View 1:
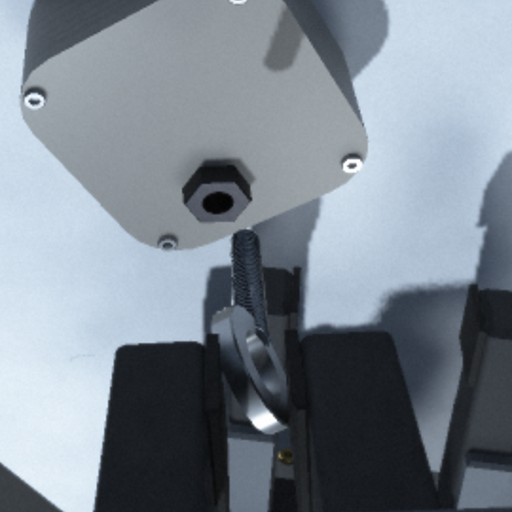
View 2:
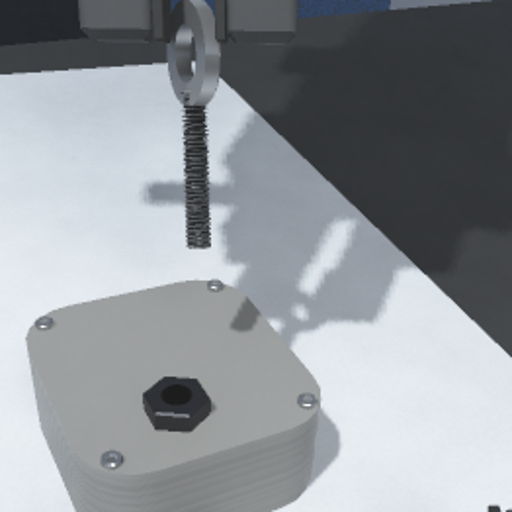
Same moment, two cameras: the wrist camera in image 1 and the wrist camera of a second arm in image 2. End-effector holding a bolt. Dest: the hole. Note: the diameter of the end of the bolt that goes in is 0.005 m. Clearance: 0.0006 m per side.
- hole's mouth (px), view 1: [217, 203]
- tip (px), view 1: [245, 241]
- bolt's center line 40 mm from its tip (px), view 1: [255, 397]
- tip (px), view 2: [198, 246]
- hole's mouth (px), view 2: [176, 394]
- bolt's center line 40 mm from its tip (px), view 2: [192, 14]
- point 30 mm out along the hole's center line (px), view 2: [174, 261]
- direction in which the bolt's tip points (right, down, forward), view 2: [-0.02, 0.93, 0.37]
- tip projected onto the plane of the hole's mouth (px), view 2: [198, 347]
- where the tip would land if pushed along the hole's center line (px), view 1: [232, 142]
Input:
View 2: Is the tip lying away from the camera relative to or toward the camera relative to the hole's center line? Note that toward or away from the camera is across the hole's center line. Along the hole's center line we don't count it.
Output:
away
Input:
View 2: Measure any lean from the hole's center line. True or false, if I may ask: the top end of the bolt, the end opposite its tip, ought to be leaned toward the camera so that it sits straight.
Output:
True
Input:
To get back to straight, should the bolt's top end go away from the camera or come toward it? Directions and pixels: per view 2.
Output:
Toward
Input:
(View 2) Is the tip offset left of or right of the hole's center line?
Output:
right
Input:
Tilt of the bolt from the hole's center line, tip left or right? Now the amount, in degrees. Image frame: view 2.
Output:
right, 1.5°
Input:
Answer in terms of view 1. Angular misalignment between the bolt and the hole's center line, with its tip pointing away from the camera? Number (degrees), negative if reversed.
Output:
18.2
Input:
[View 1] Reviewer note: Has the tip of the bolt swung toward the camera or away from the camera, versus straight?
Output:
The tip has swung 18.2° away from the camera.
